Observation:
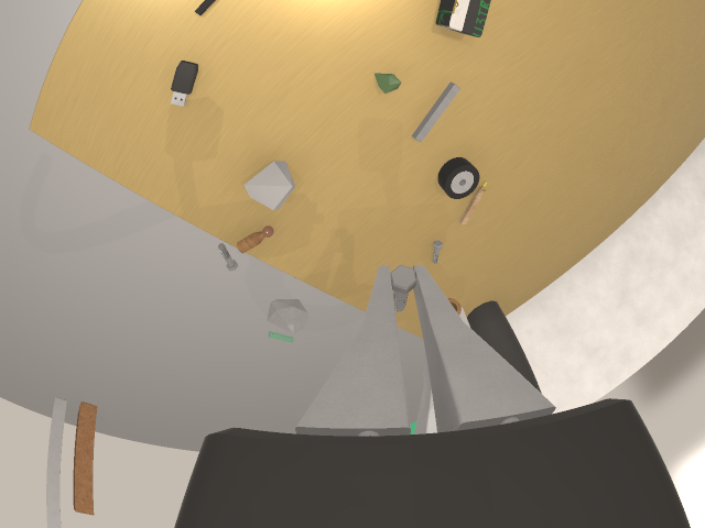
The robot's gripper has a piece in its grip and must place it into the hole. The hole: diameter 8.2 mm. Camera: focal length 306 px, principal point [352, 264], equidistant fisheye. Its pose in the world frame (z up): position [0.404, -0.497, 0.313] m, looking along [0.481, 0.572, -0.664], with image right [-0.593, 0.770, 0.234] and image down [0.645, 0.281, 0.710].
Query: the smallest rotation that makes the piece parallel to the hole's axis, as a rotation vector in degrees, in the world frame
[-2, 1, -5]
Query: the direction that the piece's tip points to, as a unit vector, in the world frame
[0.70, 0.69, -0.19]
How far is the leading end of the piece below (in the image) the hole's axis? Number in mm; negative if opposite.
-0.8
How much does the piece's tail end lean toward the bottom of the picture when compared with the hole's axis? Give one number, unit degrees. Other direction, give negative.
-1.0
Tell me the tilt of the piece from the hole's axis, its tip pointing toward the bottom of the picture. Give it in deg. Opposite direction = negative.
1.0
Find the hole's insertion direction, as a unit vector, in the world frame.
[0.75, 0.62, -0.23]
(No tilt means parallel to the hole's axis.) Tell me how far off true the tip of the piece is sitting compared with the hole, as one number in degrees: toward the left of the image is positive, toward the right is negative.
-5.4°
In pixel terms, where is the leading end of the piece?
[398, 306]
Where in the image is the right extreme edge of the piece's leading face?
[405, 305]
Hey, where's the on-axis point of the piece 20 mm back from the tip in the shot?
[401, 291]
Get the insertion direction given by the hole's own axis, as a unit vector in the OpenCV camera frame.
[-0.02, 0.49, 0.87]
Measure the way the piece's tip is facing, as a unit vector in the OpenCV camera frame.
[0.07, 0.51, 0.86]
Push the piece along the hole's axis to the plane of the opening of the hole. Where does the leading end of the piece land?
[398, 307]
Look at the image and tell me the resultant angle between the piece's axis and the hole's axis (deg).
5.5
